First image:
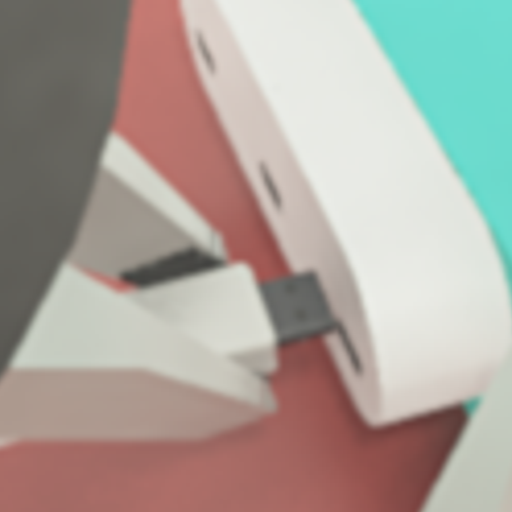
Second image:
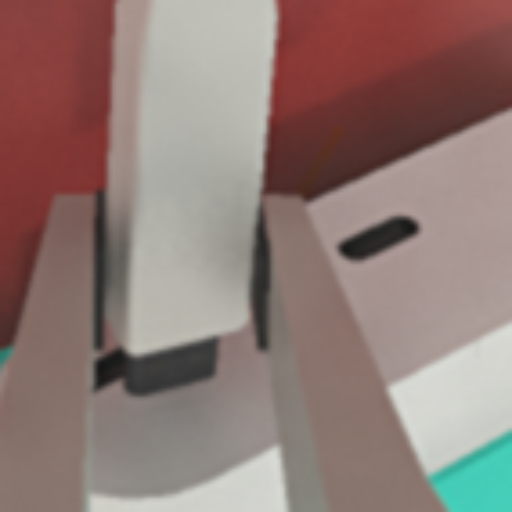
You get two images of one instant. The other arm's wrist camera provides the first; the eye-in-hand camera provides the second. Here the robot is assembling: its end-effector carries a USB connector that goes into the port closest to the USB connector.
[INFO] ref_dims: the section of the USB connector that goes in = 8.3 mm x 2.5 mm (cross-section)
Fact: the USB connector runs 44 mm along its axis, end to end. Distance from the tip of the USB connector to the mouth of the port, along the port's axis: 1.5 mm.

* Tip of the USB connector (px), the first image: (325, 300)
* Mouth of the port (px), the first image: (349, 347)
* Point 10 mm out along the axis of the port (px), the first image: (258, 372)
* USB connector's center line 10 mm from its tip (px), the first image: (233, 324)
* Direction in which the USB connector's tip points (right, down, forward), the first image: [0.89, -0.23, 0.39]
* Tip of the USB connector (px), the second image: (170, 380)
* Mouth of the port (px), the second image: (107, 369)
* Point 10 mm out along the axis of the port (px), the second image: (112, 281)
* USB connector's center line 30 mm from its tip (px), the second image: (190, 97)
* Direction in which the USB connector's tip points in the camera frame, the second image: [-0.05, 0.82, 0.58]
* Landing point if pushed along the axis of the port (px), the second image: (169, 393)
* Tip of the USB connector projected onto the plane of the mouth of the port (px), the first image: (338, 296)
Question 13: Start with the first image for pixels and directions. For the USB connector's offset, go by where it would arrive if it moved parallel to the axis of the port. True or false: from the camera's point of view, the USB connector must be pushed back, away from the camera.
True
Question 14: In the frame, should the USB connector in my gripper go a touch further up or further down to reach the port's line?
down
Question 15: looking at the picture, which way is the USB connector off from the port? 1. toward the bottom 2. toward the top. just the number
2
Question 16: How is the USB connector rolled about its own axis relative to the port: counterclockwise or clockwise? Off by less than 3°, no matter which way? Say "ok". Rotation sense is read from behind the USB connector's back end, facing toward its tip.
Clockwise
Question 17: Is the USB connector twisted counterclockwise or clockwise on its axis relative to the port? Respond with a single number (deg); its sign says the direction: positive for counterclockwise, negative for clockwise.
-14.1
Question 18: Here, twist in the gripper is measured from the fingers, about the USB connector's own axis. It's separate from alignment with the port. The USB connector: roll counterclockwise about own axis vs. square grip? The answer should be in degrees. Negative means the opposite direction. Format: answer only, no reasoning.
21.8
